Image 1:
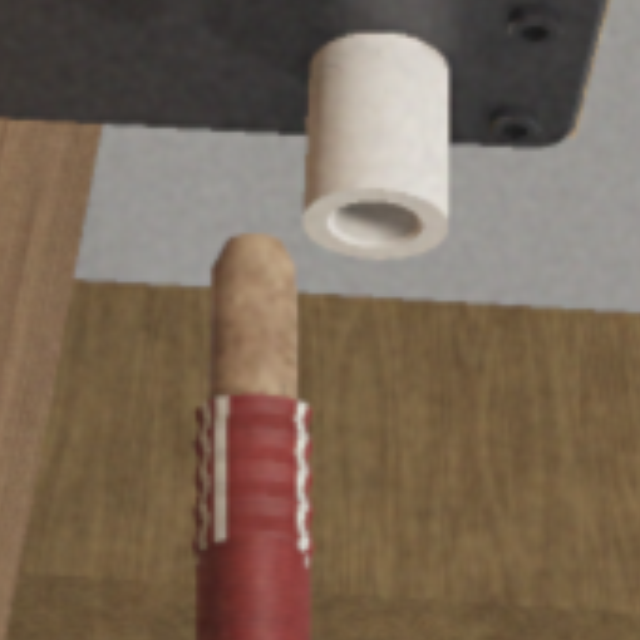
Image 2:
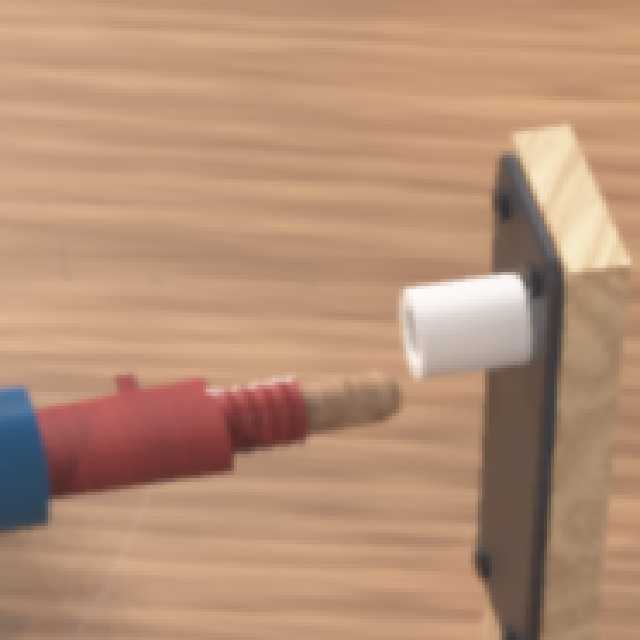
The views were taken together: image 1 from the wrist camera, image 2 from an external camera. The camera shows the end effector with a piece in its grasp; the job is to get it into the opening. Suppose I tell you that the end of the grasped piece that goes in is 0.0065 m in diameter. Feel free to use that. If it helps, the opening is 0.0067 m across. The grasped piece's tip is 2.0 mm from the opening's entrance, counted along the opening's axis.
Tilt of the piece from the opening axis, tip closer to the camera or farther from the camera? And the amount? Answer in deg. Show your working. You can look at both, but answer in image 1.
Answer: Tip at [253, 244]
20 mm back along its center line: [253, 512]
If it were straight, that would be at [236, 504]
The difference has a component of 9.0 px farther from the camera
At about 5.19 px/mm, that's 9.0 / 5.19 = 1.7 mm
Its rear end leans asin(1.7 / 20) = 5° that way, so its tip points closer to the camera
So: Closer, 5°
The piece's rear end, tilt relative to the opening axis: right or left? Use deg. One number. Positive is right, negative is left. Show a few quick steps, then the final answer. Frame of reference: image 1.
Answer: Tip at [253, 244]
20 mm back along its center line: [253, 512]
If it were straight, that would be at [236, 504]
The difference has a component of 16.7 px right
At about 14.14 px/mm, that's 16.7 / 14.14 = 1.2 mm
Its rear end leans asin(1.2 / 20) = 3° that way, so its tip points left
So: 3
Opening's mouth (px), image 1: [375, 224]
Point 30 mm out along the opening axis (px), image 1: [366, 629]
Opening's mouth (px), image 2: [411, 334]
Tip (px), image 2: [395, 394]
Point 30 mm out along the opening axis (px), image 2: [174, 369]
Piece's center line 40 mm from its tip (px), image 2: [87, 447]
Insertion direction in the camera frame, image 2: [0.97, -0.15, 0.22]
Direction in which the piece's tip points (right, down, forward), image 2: [0.94, -0.16, 0.32]
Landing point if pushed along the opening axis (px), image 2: [411, 392]
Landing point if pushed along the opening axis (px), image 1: [255, 221]
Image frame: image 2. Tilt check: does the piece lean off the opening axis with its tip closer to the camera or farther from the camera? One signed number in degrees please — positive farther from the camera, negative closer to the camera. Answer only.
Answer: 6
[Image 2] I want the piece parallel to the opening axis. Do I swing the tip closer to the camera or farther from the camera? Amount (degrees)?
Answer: Closer, 6°
